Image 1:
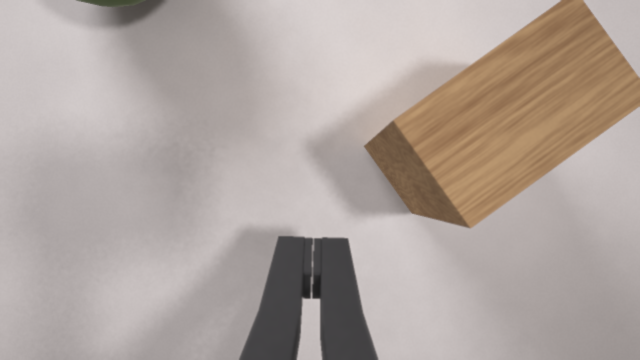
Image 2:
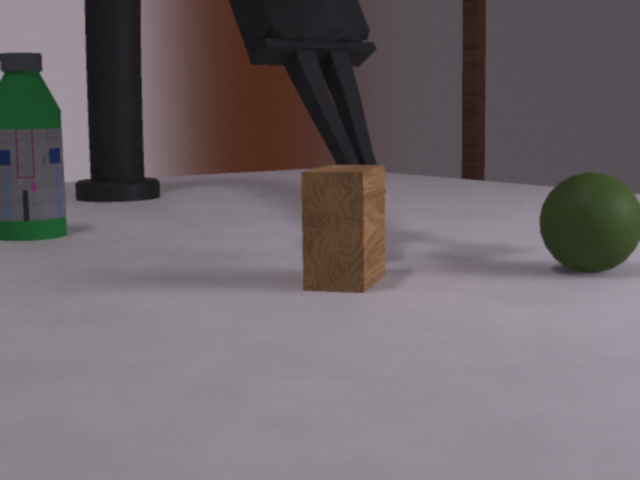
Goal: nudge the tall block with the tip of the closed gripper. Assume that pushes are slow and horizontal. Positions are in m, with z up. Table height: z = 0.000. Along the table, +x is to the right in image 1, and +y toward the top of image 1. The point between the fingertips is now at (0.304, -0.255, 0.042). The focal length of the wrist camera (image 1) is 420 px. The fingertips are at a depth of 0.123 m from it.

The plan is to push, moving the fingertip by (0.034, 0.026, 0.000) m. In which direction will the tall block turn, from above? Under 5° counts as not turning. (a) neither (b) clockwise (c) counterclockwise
a
